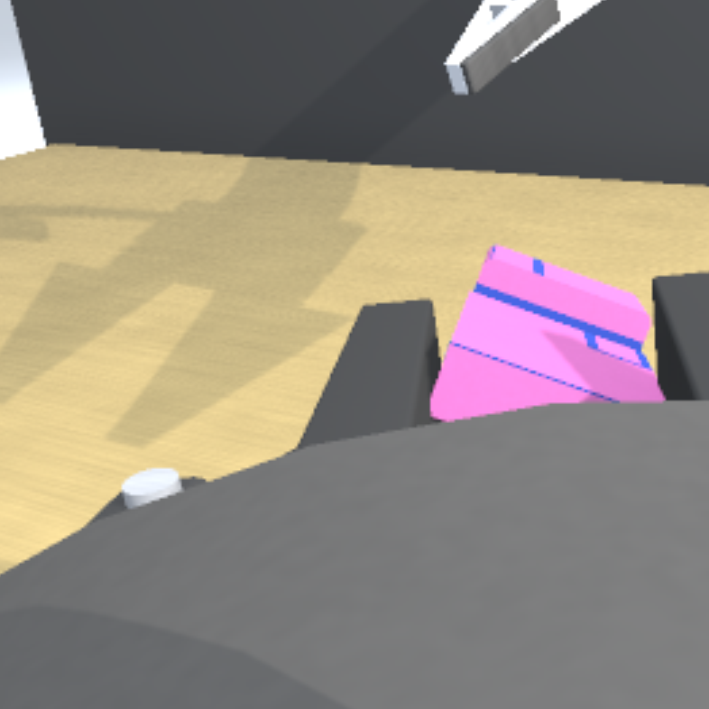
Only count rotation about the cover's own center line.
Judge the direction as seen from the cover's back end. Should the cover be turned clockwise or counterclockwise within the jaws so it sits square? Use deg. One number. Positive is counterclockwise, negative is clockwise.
25.5
